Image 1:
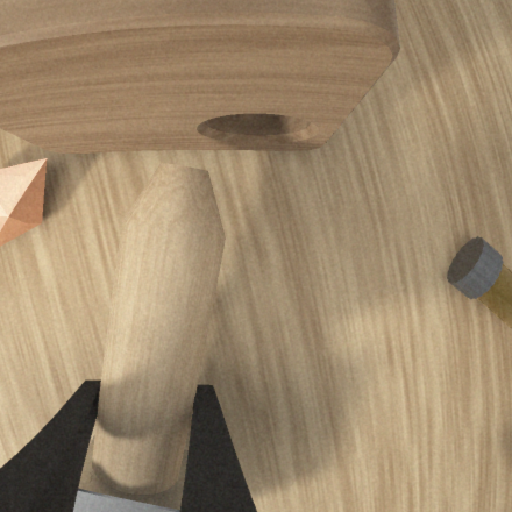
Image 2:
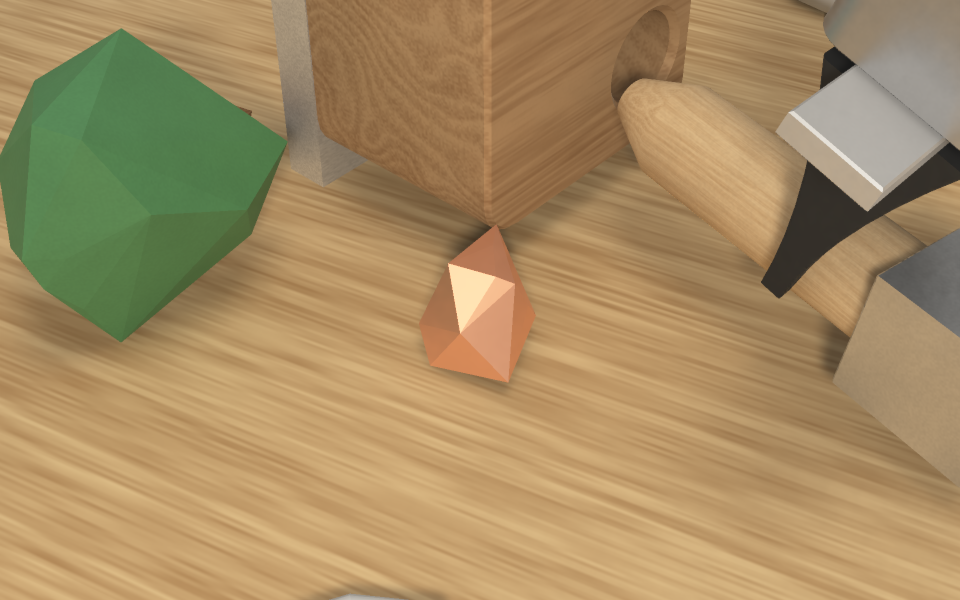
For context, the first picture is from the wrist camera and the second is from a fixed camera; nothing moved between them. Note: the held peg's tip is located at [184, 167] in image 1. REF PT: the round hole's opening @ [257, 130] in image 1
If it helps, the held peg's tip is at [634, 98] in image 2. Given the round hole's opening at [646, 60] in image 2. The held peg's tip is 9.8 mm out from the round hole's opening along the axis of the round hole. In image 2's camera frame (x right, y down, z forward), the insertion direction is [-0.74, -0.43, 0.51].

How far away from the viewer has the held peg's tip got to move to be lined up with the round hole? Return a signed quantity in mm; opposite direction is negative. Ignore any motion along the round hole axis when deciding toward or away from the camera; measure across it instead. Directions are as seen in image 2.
15.0
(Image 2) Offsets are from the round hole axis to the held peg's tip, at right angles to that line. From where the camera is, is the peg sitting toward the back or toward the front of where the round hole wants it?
front
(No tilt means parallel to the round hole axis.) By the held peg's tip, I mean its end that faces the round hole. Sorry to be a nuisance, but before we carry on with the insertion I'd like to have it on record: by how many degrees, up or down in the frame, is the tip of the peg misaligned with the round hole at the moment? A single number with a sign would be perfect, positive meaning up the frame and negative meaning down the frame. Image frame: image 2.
+11°
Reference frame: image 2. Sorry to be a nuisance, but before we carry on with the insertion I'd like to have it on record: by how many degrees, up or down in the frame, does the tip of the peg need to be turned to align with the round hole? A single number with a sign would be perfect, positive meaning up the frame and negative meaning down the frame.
-11°
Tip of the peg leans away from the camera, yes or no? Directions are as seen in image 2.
Yes
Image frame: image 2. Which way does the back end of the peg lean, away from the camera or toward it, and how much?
Toward the camera, 4 degrees.
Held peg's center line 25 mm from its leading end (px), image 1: [168, 264]
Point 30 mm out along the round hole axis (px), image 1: [257, 249]
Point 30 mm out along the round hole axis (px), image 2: [741, 101]
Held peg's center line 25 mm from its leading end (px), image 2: [703, 151]
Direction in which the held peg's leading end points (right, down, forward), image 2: [-0.62, -0.59, 0.52]
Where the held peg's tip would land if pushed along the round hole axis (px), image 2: [604, 85]
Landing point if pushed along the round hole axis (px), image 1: [184, 129]
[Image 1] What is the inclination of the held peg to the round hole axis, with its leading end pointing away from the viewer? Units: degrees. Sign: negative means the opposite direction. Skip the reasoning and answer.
-7
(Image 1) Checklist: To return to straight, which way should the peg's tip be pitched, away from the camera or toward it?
The tip should be pitched 7° away from the camera.
